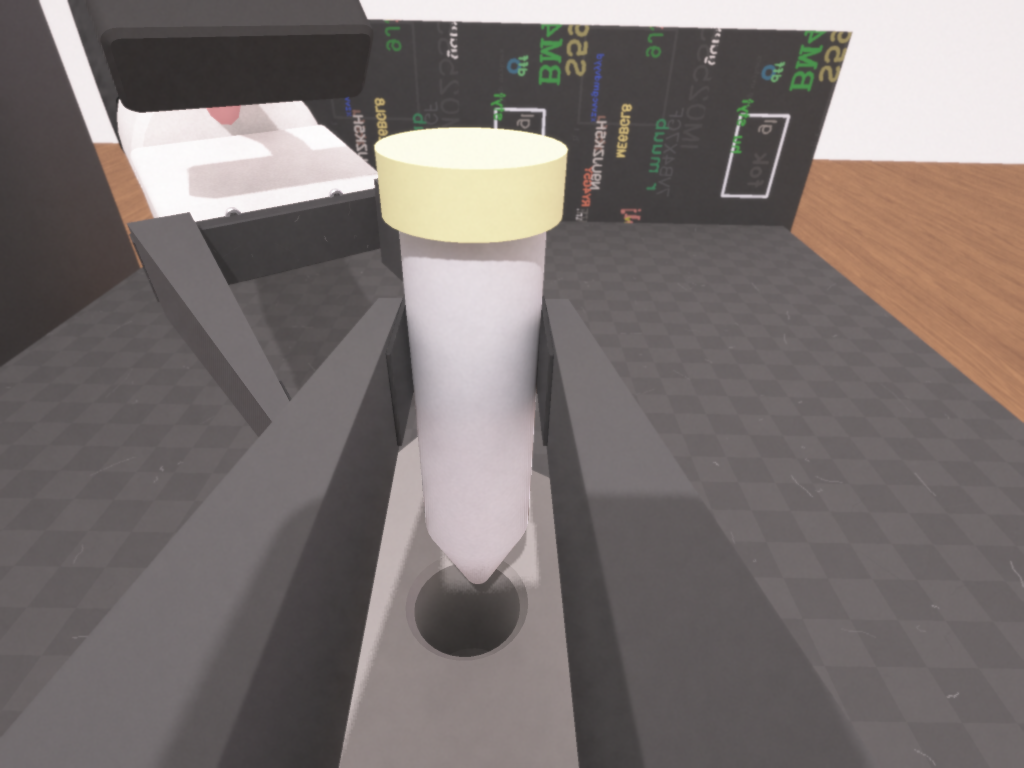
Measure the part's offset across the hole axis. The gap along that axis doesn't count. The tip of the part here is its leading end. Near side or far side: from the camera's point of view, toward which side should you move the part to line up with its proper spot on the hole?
Near side
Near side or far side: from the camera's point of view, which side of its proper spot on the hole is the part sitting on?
Far side
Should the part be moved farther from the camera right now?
No
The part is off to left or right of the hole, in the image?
Right
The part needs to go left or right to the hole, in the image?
Left
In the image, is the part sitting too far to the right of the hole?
Yes
